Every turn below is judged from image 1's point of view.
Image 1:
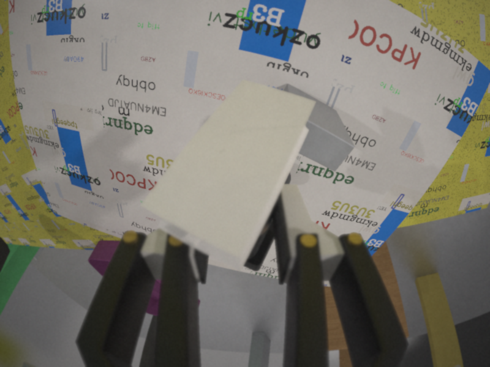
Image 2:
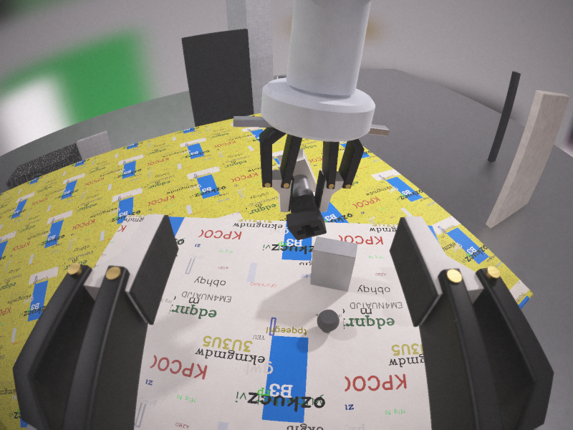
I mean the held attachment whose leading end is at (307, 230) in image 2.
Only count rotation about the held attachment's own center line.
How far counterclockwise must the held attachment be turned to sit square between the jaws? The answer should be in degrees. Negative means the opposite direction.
26
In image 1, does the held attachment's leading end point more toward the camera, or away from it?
Away
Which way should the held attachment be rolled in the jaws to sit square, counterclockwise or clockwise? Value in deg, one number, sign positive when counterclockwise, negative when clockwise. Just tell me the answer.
26
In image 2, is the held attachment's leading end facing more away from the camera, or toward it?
Toward
